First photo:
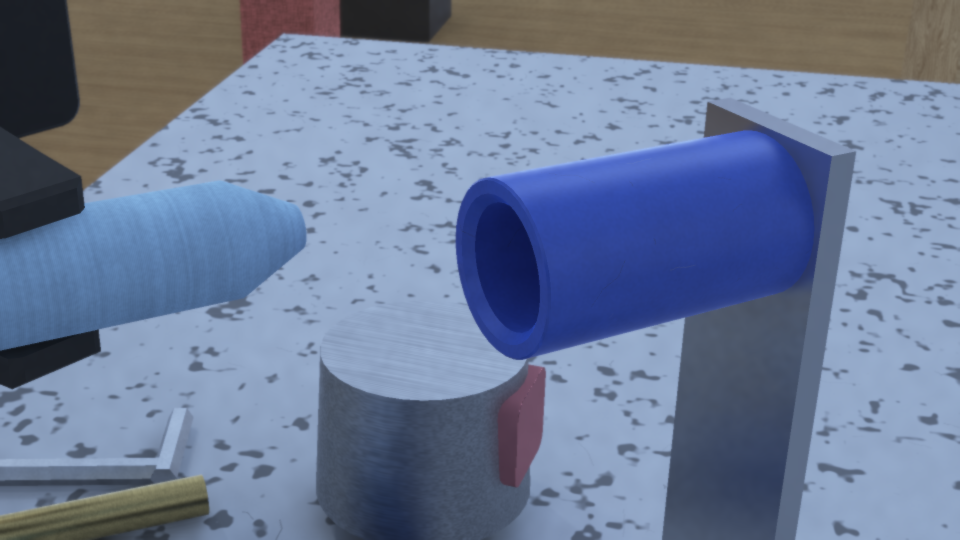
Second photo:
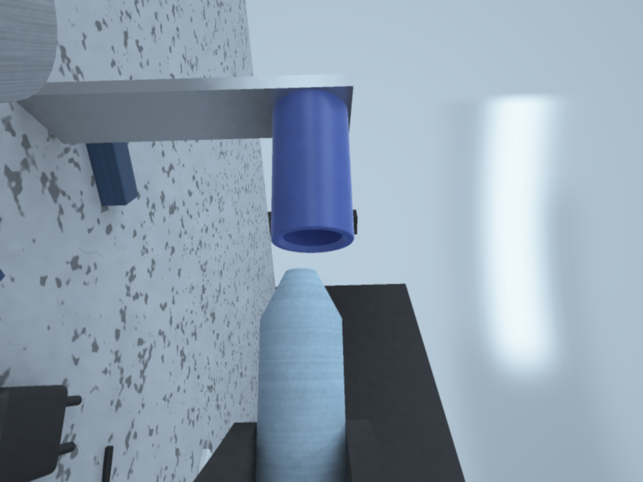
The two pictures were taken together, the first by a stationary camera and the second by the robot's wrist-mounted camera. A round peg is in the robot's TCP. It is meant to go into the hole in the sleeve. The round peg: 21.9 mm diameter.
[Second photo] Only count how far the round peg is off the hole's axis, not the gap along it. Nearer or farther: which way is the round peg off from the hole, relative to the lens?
Nearer

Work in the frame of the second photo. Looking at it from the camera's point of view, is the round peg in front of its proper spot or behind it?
front

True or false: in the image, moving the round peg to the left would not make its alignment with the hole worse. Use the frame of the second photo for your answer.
False
